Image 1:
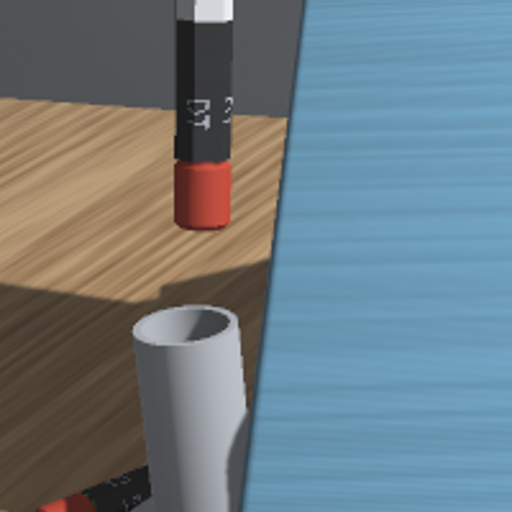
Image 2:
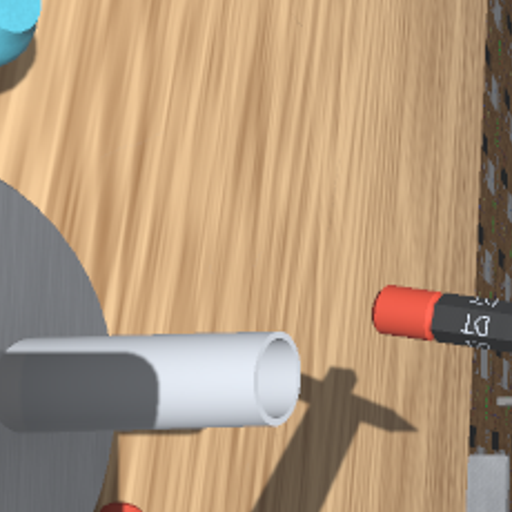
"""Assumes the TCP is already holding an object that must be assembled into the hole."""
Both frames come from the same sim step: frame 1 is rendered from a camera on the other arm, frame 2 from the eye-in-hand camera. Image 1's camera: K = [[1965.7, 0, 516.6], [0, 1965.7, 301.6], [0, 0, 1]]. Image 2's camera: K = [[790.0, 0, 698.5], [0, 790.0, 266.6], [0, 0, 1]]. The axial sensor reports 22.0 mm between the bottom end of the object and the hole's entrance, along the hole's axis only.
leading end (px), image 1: (202, 227)
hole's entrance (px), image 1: (185, 325)
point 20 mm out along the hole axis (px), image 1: (173, 212)
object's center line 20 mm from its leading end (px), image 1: (203, 99)
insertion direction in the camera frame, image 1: [0.04, 0.93, 0.37]
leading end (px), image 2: (380, 308)
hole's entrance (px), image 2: (278, 378)
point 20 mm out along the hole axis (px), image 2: (387, 375)
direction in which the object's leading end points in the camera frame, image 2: [-0.99, -0.14, 0.04]
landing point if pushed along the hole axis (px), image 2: (254, 311)
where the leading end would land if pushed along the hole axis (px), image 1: (215, 356)

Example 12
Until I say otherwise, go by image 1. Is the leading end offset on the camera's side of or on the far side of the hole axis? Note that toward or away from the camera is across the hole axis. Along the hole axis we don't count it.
camera's side

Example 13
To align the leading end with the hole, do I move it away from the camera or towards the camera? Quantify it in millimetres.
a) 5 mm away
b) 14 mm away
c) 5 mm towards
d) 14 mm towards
b

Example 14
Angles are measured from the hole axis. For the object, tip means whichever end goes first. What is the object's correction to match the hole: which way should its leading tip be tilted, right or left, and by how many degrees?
Right, 6 degrees

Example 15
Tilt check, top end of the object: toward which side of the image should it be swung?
Left

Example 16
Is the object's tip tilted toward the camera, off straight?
Yes.

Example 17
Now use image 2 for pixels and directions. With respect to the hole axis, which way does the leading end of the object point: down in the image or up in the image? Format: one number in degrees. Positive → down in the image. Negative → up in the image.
-10
